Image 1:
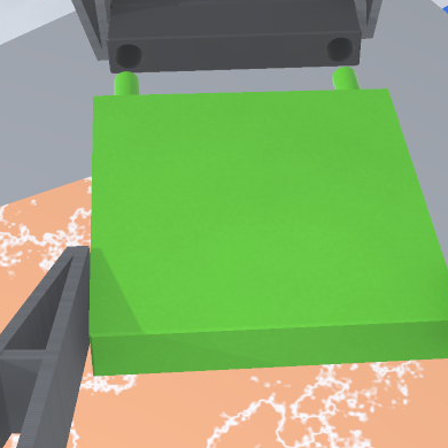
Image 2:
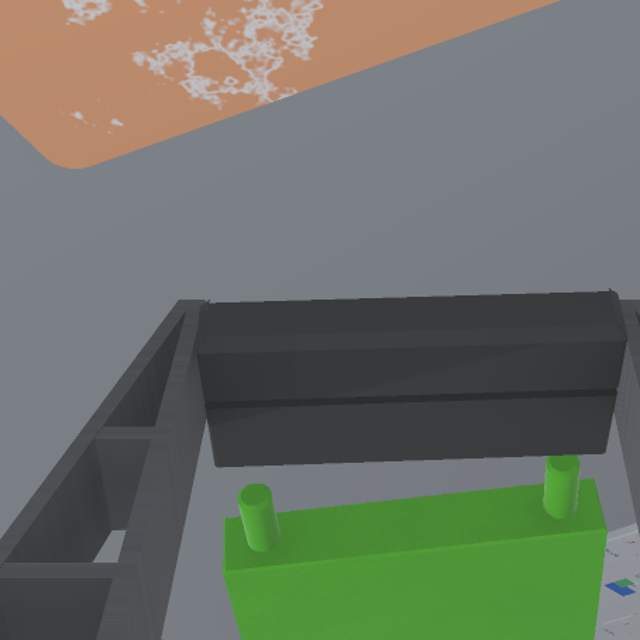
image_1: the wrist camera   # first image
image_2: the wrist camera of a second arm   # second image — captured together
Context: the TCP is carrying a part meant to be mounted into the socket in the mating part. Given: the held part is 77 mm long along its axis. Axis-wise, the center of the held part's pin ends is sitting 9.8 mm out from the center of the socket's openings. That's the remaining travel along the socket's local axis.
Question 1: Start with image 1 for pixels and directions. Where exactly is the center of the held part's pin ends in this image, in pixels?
(236, 77)
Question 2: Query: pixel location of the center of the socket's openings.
(234, 53)
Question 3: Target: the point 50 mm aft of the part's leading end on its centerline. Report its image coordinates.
(260, 235)
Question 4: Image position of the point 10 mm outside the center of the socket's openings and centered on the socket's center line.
(236, 78)
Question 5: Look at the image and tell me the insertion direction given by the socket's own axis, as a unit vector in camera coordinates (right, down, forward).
[-0.04, -0.69, 0.72]
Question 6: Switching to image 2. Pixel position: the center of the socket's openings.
(410, 437)
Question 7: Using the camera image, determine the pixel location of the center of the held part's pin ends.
(409, 477)
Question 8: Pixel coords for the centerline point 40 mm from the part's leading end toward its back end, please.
(419, 612)
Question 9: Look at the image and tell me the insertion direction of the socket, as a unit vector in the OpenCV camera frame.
[0.01, -0.70, -0.71]
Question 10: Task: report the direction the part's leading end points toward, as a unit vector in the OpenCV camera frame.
[-0.04, -0.69, -0.72]
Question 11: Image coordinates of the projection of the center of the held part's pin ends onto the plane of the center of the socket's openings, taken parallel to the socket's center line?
(410, 437)
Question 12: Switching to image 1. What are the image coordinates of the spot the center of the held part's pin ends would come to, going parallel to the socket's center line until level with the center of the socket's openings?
(234, 52)
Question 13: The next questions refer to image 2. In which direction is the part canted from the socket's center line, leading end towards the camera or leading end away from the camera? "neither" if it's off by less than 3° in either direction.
neither
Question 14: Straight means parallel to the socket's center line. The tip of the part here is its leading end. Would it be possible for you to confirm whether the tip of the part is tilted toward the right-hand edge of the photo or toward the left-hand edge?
It is tilted toward the left-hand edge.
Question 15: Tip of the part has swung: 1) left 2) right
1
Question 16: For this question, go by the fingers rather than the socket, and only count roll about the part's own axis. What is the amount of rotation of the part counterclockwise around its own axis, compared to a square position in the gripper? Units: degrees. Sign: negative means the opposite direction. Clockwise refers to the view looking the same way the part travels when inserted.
-3
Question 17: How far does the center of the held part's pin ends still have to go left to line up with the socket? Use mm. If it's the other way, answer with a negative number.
0
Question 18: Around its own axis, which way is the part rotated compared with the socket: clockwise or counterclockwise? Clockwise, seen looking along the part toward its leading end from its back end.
Clockwise
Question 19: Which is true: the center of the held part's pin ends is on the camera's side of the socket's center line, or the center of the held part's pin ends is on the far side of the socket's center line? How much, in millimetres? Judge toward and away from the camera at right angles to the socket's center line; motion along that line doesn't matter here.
0 mm
